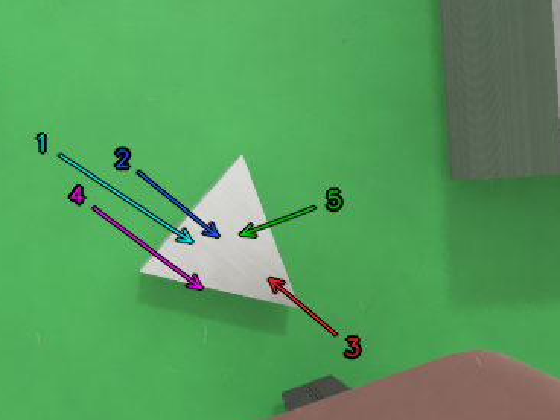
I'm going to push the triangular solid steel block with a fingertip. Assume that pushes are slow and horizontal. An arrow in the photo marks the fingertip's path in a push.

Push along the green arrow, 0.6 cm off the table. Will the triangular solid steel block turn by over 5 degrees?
No.
